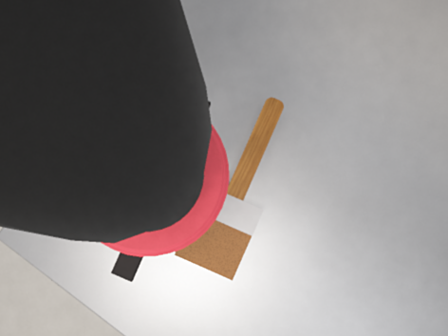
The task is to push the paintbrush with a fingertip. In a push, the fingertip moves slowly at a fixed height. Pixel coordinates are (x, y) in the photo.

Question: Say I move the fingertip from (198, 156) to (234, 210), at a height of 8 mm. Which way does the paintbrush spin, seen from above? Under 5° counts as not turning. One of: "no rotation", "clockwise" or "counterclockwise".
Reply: no rotation

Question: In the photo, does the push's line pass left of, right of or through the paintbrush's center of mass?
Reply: Through it

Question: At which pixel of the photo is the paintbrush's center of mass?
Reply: (231, 203)

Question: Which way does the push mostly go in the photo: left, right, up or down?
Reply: down
